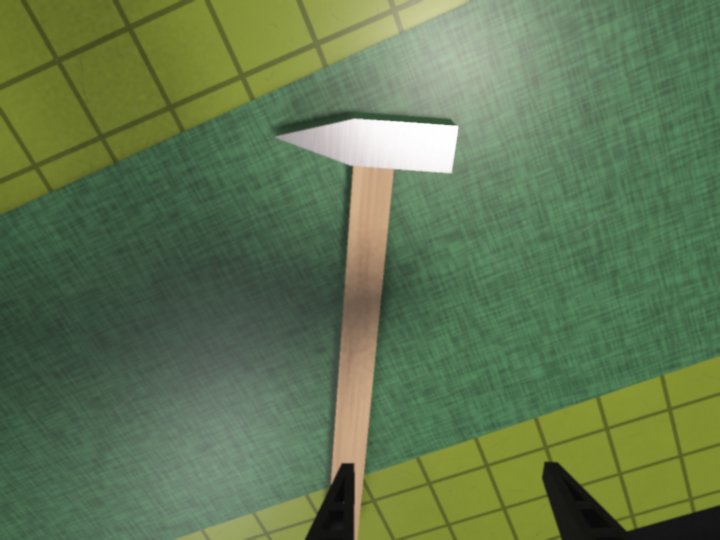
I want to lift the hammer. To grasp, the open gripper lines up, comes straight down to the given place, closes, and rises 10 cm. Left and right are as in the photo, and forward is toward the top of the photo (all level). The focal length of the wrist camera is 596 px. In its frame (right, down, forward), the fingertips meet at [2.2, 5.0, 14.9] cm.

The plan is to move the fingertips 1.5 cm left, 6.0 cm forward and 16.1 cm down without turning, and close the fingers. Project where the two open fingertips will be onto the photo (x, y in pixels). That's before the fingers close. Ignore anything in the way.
[321, 118] and [424, 118]

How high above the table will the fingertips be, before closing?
0.4 cm

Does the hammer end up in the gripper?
No

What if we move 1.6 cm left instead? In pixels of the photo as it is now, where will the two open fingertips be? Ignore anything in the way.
[291, 471] and [479, 470]

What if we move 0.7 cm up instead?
[354, 492] and [551, 491]
